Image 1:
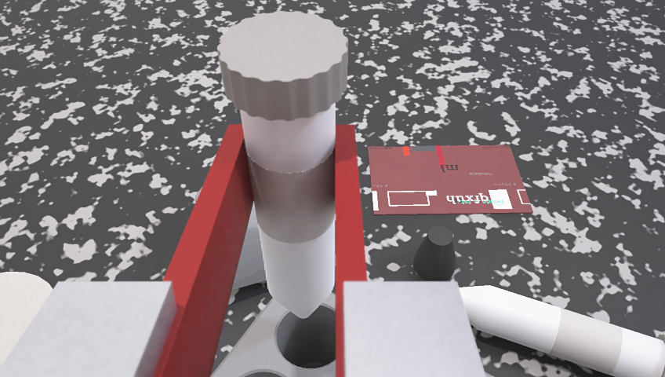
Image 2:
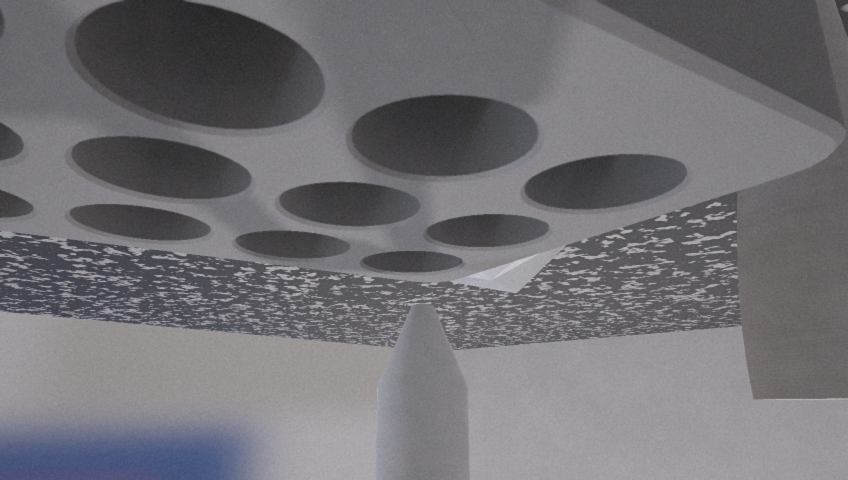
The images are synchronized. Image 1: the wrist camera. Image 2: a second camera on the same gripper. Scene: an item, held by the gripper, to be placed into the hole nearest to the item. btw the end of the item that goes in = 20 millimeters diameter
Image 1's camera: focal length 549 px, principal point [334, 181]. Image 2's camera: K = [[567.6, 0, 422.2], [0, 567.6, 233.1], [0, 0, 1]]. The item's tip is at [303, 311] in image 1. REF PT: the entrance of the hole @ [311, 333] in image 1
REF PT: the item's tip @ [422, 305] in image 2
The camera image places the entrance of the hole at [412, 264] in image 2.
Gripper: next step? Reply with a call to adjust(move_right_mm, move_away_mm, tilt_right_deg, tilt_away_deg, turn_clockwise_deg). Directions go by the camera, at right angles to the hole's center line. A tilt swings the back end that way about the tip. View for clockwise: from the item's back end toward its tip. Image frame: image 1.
adjust(2.1, -3.1, 0, 0, 0)
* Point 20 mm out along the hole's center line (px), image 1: [309, 300]
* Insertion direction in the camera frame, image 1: [0.00, 0.70, 0.72]
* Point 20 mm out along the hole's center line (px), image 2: [411, 353]
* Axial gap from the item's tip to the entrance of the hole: 9.0 mm
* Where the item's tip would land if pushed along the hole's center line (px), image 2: [422, 267]
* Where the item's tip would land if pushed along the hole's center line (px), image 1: [304, 326]
